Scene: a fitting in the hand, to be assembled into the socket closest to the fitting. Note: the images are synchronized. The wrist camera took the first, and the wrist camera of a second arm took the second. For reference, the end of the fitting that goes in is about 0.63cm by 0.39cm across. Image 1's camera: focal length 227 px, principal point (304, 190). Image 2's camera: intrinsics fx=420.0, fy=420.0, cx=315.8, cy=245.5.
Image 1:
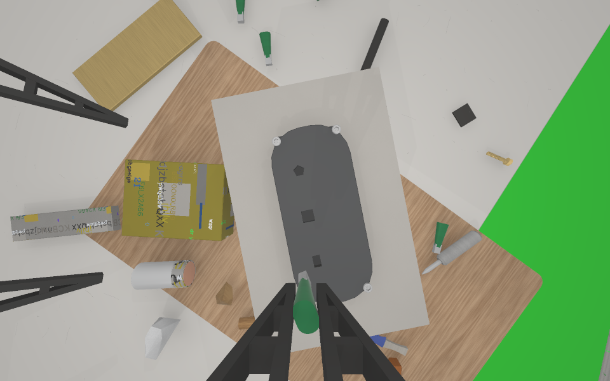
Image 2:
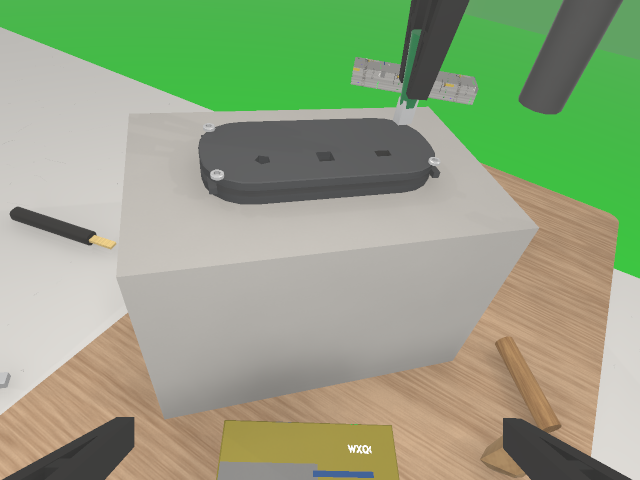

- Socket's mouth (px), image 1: (316, 261)
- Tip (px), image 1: (304, 277)
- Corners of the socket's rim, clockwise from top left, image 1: (312, 256), (319, 254), (321, 266), (314, 267)
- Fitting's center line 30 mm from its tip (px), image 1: (305, 313)
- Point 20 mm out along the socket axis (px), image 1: (319, 274)
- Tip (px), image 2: (401, 122)
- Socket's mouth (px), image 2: (382, 153)
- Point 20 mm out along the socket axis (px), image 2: (394, 109)
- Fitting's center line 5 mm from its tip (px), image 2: (405, 110)
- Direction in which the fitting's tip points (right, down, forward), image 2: [-0.13, 0.71, 0.69]
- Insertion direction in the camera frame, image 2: [-0.11, 0.71, 0.70]
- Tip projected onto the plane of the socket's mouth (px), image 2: (390, 162)
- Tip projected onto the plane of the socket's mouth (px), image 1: (304, 264)
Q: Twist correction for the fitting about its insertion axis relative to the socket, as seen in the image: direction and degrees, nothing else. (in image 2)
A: clockwise 11°
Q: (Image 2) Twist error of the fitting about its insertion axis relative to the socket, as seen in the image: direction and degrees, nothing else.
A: counterclockwise 11°
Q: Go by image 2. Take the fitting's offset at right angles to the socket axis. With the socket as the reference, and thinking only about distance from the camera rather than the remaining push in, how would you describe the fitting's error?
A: Closer to the camera than the target
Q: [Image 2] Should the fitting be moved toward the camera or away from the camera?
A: away from the camera
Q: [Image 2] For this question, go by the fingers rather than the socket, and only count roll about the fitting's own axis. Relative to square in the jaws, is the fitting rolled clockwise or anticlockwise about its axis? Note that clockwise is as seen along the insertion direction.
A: Anticlockwise
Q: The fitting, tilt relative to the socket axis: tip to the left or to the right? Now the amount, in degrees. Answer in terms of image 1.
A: Left, 1°
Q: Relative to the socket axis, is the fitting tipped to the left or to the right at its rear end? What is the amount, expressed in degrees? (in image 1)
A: Right, 1°
